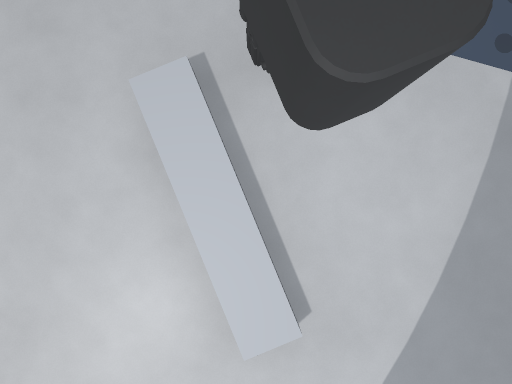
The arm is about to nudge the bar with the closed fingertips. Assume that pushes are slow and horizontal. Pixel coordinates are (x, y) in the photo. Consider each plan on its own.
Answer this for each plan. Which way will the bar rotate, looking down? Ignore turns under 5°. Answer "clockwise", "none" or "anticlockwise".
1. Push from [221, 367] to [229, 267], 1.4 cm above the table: anticlockwise
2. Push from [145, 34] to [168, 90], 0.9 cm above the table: none
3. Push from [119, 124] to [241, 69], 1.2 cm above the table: clockwise
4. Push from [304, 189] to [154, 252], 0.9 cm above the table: clockwise
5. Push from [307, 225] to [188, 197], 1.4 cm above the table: none
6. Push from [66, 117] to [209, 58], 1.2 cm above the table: clockwise
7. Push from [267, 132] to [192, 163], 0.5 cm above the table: anticlockwise
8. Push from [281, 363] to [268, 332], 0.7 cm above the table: none
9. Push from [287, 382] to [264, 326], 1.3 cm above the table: none
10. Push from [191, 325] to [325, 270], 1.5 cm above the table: anticlockwise
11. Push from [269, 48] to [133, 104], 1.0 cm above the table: anticlockwise
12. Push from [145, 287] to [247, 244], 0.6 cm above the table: anticlockwise
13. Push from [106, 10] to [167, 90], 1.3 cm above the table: none
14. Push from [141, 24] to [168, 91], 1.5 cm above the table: none
